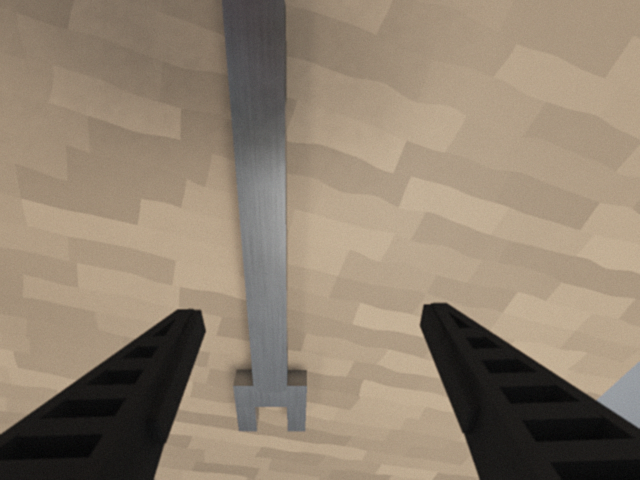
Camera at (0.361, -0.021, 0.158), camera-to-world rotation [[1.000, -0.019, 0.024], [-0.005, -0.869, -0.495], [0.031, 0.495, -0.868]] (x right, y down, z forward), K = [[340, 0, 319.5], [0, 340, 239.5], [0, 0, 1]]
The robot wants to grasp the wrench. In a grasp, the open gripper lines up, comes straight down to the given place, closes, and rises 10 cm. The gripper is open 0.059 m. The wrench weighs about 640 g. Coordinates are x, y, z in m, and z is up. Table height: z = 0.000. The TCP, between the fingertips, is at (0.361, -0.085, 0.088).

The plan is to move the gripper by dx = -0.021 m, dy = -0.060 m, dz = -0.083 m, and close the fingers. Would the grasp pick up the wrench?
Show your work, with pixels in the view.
Open fingertips: (223, 298) and (327, 295)
Their height above the table: 0.005 m
Way in: clear.
The fingers overlap it by 0.007 m from their tips.
Width at the pads: 0.021 m
Once gripped, the pads press on it head-on.
Weight: about 640 g
Center of mass: (267, 297), 0.001 m horizontally from the middle of where it's gripped
The pads can hold that.
Answer: Yes.

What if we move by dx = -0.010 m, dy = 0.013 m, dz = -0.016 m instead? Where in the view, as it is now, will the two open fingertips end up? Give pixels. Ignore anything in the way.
(177, 250) and (379, 245)
